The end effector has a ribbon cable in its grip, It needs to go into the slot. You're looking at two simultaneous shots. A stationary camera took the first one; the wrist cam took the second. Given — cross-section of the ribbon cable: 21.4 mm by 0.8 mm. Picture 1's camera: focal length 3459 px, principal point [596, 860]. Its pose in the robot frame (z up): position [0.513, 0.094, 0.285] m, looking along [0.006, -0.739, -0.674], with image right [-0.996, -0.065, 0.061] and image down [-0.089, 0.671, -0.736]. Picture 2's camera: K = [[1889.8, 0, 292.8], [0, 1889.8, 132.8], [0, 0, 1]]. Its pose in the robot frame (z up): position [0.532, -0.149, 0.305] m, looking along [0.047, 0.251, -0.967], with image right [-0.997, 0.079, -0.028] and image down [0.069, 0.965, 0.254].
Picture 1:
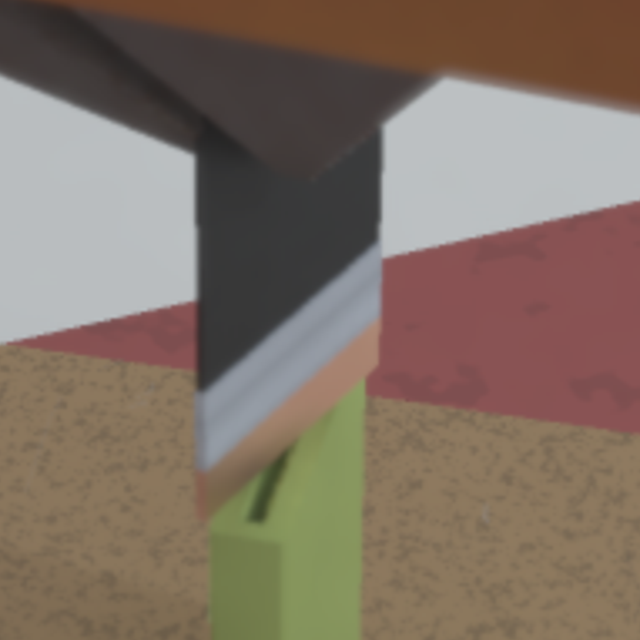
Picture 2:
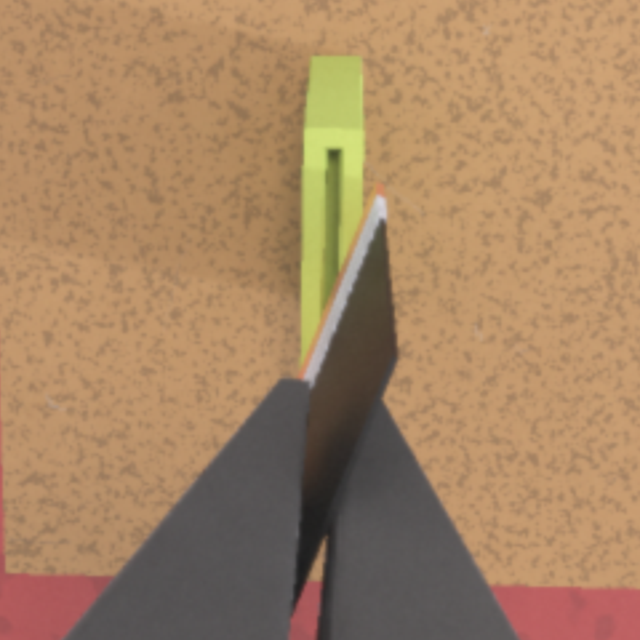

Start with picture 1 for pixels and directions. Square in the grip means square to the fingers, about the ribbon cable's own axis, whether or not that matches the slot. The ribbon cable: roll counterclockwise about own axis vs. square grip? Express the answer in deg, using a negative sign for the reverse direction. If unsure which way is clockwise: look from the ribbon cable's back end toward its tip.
-13

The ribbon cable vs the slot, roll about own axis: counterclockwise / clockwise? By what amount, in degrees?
clockwise, 20°

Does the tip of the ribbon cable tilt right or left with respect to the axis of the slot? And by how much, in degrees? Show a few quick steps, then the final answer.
Tip at [289, 439]
10 mm back along its center line: [291, 313]
If it were straight, that would be at [290, 312]
The difference has a component of 1.4 px right
At about 15.5 px/mm, that's 1.4 / 15.5 = 0.1 mm
Its back end leans asin(0.1 / 10) = 1° that way, so its tip points left
Answer: left, 1°

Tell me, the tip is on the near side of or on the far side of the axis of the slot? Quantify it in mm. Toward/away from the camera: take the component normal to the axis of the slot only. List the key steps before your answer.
Picture 1: tip at [289, 439], slot at [290, 424]
Picture 2: tip at [335, 293], slot at [331, 271]
Let g be the gap along the axis, d the offset away from picture 1's camera, and s the offset to the right in picture 1
s ≈ 0.0 mm
In picture 1 it looks -1.0 mm out along the axis: 0.81 g + 0.58 d = -1.0
In picture 2 it looks 1.9 mm out along the axis: 0.32 g - 0.92 d - 0.21 s = 1.9
Solving: g = 0.2 mm, d = -2.0 mm
Answer: near side, 2.0 mm
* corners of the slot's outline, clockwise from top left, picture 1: [316, 333], [333, 335], [262, 521], [243, 518]
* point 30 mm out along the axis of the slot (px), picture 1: [291, 22]
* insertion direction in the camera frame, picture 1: [-0.06, 0.74, 0.67]
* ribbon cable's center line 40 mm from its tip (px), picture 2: [337, 495]
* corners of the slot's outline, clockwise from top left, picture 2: [326, 150], [340, 150], [336, 389], [322, 388]
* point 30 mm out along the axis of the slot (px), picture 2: [327, 407]
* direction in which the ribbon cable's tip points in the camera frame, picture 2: [0.02, -0.26, 0.97]
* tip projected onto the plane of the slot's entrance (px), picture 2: [335, 292]
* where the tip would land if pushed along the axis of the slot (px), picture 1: [289, 441]
